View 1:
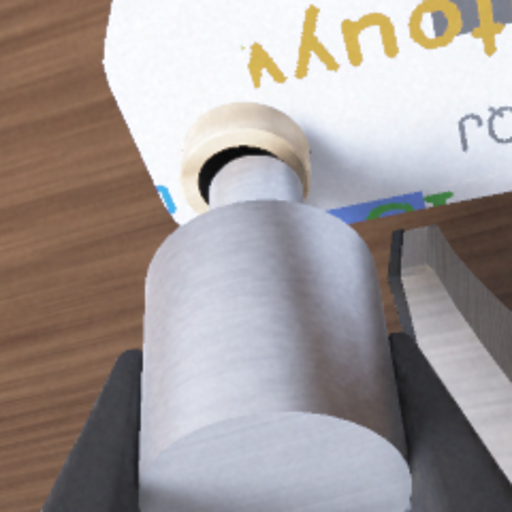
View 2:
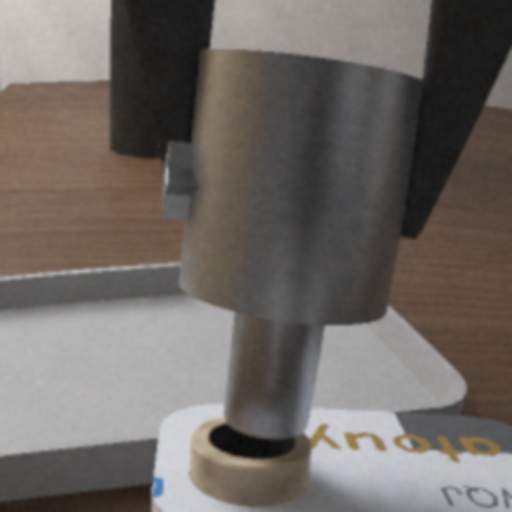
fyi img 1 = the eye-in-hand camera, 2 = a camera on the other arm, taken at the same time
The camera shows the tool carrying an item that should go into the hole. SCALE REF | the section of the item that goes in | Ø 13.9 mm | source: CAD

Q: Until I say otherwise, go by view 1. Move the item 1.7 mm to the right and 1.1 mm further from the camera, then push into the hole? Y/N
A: No. That move goes the wrong way. Swing the item's rear end 3.2° to the left, pivoting on its tip. Shift the item 1.7 mm to the left and 1.1 mm further from the camera. Then guide it straight in.

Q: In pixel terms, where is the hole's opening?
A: (244, 184)

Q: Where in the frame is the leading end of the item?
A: (255, 191)

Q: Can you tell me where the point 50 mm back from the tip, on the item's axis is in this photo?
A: (273, 461)

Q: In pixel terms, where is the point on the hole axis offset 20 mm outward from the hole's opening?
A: (241, 277)

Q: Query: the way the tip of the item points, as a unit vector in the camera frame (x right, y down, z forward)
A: [-0.05, -0.77, 0.64]

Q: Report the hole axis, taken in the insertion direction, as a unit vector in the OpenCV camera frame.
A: [0.00, -0.78, 0.62]

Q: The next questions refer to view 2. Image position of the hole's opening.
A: (251, 438)

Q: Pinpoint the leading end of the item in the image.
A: (265, 420)

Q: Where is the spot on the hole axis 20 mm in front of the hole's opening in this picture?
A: (260, 319)

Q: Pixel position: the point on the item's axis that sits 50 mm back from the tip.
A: (307, 100)

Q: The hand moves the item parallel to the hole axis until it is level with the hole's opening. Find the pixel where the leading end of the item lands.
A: (263, 437)

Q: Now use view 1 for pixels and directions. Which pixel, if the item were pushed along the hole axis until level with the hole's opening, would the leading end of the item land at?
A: (256, 178)

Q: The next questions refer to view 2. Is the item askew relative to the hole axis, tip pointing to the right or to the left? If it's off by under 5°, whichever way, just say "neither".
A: neither

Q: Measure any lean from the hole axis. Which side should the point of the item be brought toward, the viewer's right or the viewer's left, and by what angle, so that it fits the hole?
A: The viewer's right, 3.4°

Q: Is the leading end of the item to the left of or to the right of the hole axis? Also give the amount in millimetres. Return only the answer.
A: Right, 1.9 mm

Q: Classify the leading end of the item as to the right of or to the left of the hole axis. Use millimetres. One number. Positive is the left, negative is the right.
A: -1.9
